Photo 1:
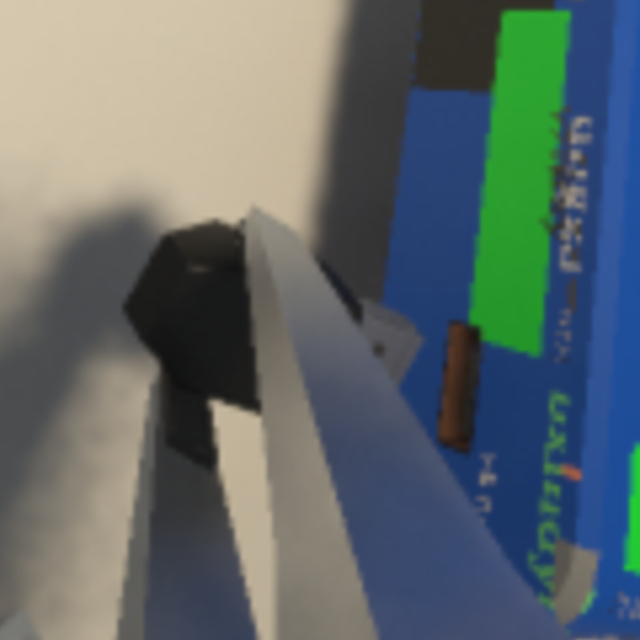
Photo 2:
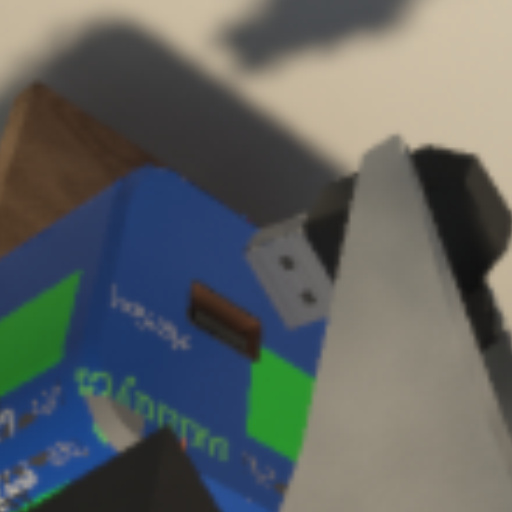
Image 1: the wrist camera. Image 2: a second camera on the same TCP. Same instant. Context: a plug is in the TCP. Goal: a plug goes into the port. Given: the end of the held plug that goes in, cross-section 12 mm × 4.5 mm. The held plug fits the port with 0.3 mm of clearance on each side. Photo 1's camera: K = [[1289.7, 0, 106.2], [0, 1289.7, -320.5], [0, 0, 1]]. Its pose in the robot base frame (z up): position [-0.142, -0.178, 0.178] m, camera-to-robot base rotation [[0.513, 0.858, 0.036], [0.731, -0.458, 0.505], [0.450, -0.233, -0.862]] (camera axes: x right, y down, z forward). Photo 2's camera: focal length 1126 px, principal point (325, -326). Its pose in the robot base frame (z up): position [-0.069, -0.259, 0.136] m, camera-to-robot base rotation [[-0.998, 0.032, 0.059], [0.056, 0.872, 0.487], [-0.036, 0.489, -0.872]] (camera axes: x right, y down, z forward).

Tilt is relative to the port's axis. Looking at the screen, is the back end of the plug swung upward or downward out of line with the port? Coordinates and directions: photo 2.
downward
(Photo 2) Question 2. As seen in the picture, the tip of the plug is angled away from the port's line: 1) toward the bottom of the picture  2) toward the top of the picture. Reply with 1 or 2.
2
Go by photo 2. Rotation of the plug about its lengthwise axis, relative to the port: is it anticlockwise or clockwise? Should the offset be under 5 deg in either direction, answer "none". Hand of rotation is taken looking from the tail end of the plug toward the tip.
clockwise
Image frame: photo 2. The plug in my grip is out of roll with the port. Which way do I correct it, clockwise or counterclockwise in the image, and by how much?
Counterclockwise, by 25°.
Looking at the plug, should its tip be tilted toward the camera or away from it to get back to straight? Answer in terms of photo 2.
away
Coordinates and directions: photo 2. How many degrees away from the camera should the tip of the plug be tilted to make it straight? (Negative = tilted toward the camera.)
2°
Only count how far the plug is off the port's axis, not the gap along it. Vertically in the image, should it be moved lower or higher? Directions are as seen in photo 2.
Lower
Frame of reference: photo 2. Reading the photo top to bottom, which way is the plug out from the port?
Toward the top
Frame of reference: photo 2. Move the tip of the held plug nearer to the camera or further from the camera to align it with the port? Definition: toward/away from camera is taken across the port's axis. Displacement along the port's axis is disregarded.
nearer
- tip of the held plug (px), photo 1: (390, 371)
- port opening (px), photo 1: (460, 385)
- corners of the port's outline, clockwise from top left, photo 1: (451, 323), (481, 331), (468, 451), (438, 439)
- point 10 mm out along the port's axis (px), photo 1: (393, 372)
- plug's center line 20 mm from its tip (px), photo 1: (261, 324)
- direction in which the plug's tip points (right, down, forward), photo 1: [0.80, 0.46, 0.38]
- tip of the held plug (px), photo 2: (271, 280)
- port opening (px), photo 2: (225, 321)
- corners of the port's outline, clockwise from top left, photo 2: (194, 281), (260, 323), (257, 360), (188, 318)
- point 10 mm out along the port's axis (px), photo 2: (277, 292)
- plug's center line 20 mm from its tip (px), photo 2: (391, 237)
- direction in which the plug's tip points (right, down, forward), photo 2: [-0.79, 0.48, 0.39]
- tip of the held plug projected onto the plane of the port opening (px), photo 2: (226, 305)
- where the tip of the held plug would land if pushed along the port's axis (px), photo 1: (448, 382)
